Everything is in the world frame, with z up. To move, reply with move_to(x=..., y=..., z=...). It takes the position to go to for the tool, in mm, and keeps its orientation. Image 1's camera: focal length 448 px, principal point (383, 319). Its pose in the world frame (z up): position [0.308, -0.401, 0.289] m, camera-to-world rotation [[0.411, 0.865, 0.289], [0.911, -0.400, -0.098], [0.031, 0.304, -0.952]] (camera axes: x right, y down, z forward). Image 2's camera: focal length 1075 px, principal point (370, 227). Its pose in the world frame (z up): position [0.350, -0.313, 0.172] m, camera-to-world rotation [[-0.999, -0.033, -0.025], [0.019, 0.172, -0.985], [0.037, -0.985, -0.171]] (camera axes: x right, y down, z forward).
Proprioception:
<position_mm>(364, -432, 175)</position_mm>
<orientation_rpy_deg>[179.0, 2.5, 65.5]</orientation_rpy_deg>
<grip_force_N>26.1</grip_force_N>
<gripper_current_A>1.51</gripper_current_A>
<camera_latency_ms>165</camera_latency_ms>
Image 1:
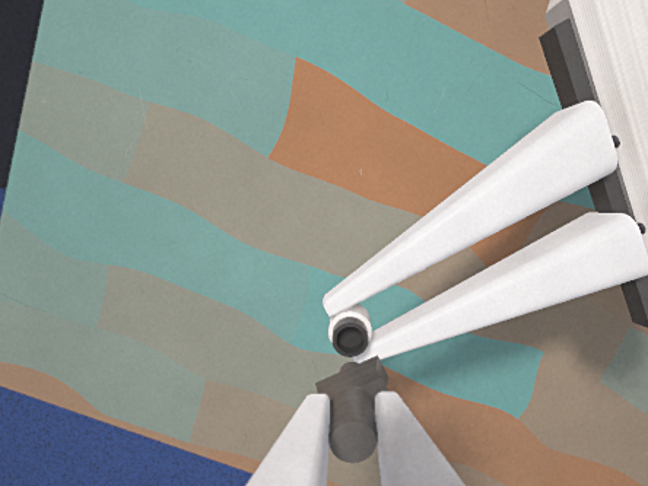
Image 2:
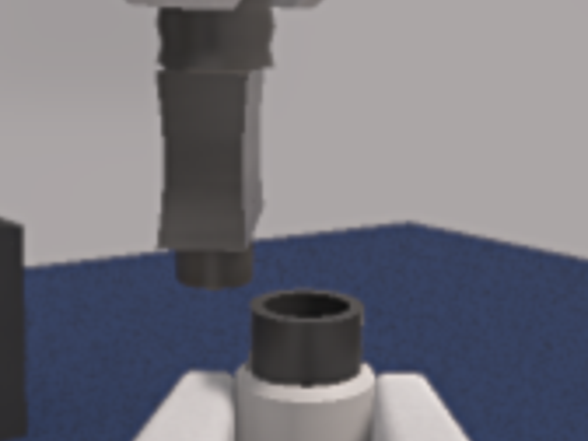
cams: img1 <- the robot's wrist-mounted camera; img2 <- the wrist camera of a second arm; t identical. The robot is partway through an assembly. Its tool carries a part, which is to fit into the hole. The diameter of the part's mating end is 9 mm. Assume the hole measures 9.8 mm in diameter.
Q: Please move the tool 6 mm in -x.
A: move_to(x=358, y=-432, z=175)
